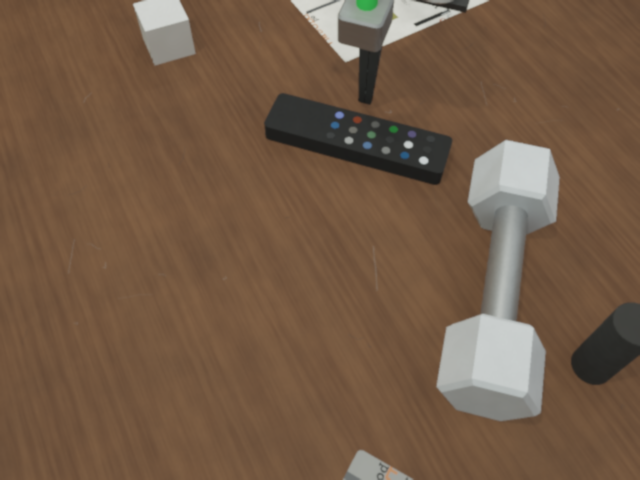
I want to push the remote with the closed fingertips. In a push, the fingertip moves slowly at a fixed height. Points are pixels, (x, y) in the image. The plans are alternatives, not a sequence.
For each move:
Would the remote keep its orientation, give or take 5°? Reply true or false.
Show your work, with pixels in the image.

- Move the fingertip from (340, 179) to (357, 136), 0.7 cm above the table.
Center of mass: (357, 137)
The line of the push goes through the center of mass.
That leaves almost no lever to turn it.
Answer: true

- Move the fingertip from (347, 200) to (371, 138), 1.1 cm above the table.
Center of mass: (357, 137)
Looking along the push, its line passes 1.2 cm right of the center of mass.
Pushing on the right turns it counterclockwise.
Answer: false
